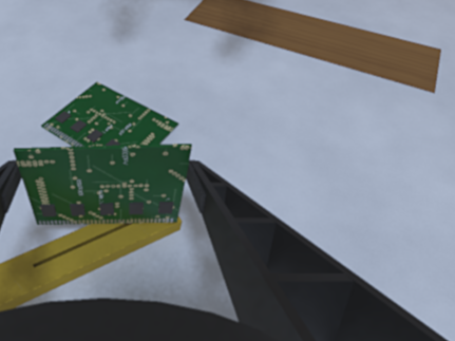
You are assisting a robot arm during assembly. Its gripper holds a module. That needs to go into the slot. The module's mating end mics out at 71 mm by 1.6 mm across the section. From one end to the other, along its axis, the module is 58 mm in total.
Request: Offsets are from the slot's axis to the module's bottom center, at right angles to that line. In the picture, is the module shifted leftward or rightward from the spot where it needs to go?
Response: It's shifted rightward.

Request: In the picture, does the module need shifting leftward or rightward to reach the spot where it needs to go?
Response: It needs shifting leftward.

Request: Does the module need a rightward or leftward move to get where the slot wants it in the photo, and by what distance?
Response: Leftward, 3.2 mm

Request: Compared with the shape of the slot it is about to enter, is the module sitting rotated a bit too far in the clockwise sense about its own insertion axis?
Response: Yes

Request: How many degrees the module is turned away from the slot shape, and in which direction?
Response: 25.4° clockwise

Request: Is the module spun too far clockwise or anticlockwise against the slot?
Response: clockwise

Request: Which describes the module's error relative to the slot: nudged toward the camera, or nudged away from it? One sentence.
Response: It's nudged away from the camera.
